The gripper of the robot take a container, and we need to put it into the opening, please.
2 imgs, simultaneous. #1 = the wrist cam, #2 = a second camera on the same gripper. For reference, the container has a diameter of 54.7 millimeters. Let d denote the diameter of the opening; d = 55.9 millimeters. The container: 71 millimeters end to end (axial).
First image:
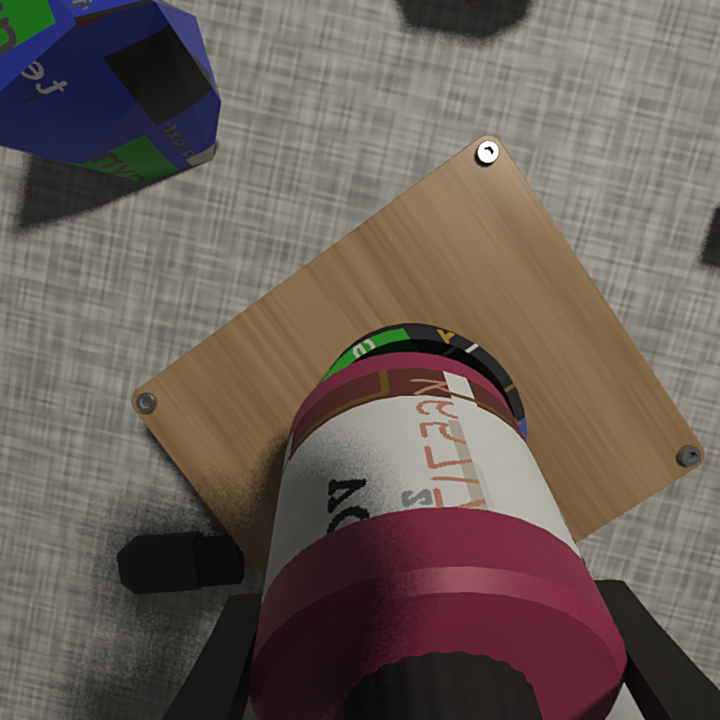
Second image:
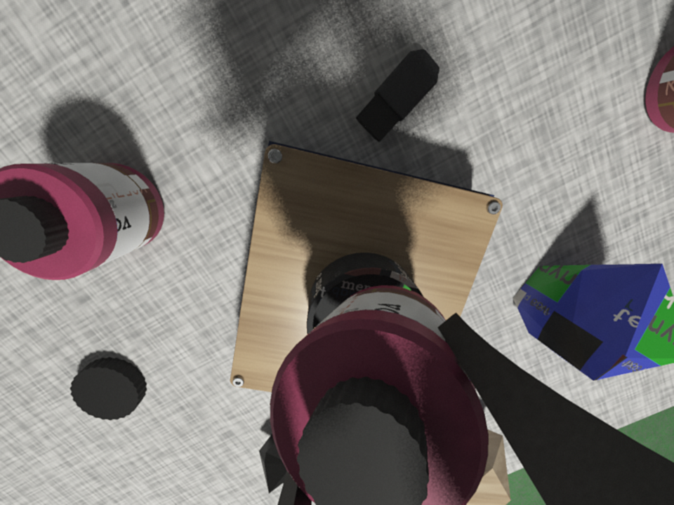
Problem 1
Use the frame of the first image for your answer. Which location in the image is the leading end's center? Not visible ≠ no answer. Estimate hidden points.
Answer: [400, 447]
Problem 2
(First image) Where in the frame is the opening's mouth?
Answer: [416, 437]
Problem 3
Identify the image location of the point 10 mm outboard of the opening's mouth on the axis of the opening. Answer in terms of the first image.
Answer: [418, 447]
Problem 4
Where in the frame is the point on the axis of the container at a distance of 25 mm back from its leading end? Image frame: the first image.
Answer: [412, 525]
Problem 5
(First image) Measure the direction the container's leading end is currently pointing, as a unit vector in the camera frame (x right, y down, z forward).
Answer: [-0.02, -0.48, 0.88]
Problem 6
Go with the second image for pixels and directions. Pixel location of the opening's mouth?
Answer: [368, 326]
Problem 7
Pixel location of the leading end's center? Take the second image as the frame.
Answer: [388, 346]
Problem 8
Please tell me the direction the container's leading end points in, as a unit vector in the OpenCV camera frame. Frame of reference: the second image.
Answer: [0.25, -0.04, 0.97]
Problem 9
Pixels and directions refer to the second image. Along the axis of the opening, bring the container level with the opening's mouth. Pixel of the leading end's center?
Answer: [380, 323]
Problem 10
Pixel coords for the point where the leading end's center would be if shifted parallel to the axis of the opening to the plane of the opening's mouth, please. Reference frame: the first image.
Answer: [397, 427]
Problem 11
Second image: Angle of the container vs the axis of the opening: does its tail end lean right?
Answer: No
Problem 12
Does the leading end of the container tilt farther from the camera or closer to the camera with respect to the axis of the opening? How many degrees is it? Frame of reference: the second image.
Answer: 19° farther
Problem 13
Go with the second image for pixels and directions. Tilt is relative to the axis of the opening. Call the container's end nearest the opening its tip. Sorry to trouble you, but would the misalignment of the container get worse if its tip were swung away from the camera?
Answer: Yes
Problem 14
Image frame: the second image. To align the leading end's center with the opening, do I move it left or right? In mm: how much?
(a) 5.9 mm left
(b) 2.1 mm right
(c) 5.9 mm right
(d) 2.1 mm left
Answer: a
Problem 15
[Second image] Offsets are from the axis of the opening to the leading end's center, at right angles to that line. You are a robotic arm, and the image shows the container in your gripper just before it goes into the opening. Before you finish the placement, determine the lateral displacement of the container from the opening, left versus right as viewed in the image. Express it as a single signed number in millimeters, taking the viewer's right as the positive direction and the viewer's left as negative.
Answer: +5.9 mm
